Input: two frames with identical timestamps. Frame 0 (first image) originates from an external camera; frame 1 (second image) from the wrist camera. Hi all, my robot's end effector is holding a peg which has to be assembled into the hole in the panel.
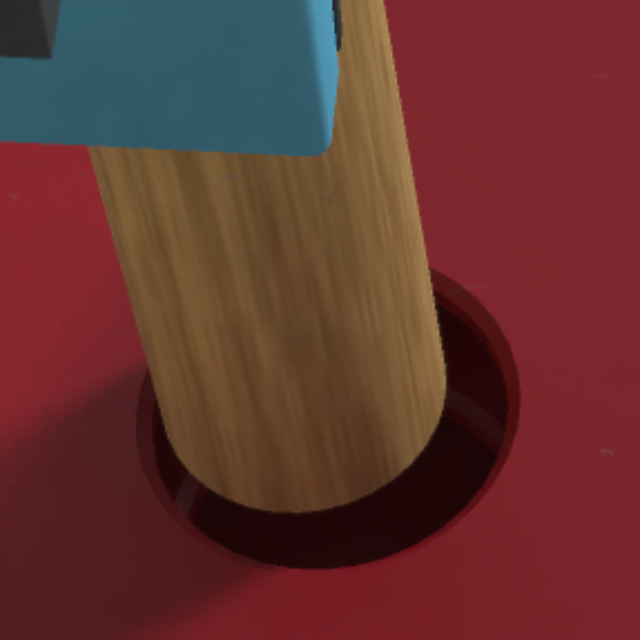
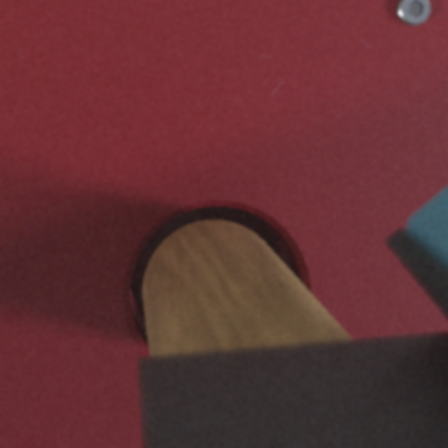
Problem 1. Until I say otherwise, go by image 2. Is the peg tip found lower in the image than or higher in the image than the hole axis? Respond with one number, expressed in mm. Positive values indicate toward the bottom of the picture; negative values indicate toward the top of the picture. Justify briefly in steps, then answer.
Tip at [211, 287], hole at [217, 295]
Gap along the axis ≈ 0.2 mm
Pushed straight in, it lands at [211, 287]
Its miss has a component of 7.9 px toward the top of the picture
Scale that way ≈ 6.88 px/mm
Offset = 7.9 / 6.88 = 1.1 mm
Answer: -1.1

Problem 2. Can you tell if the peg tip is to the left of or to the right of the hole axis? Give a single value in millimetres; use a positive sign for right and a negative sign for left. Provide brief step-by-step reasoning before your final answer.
Tip at [211, 287], hole at [217, 295]
Gap along the axis ≈ 0.2 mm
Pushed straight in, it lands at [211, 287]
Its miss has a component of 6.2 px left
Scale that way ≈ 6.78 px/mm
Offset = 6.2 / 6.78 = 0.9 mm
Answer: -0.9
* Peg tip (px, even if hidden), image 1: [307, 405]
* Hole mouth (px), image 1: [327, 407]
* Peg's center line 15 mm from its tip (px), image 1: [280, 286]
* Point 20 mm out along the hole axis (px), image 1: [292, 245]
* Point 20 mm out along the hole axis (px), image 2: [236, 334]
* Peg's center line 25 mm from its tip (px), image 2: [234, 338]
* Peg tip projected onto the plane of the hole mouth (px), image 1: [307, 406]

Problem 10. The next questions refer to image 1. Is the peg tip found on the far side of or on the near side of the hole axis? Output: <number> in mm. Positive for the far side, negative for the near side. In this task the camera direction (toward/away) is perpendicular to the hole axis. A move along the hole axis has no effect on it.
0.4
